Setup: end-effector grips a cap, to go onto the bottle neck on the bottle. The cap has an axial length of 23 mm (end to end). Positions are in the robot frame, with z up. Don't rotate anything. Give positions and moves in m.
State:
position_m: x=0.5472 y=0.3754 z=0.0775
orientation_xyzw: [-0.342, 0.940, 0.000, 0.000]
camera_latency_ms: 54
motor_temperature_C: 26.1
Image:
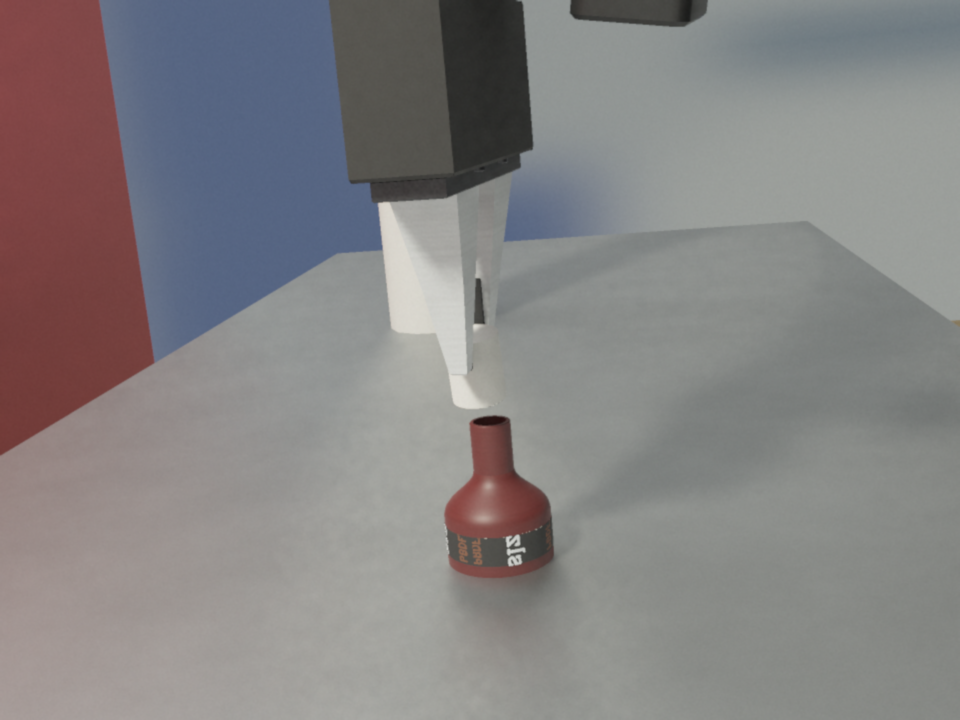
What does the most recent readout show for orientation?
[-0.342, 0.940, 0.000, 0.000]
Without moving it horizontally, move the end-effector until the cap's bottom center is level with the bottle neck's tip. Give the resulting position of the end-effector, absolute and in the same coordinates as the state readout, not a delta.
x=0.5472 y=0.3754 z=0.0681
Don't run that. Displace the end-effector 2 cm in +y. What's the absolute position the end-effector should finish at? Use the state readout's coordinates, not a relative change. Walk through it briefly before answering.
Now at x=0.5472 y=0.3754 z=0.0775
Move by x=0.0000 y=0.0200 z=0.0000
x: 0.5472 + 0.0000 = 0.5472
y: 0.3754 + 0.0200 = 0.3954
z: 0.0775 + 0.0000 = 0.0775
Answer: x=0.5472 y=0.3954 z=0.0775
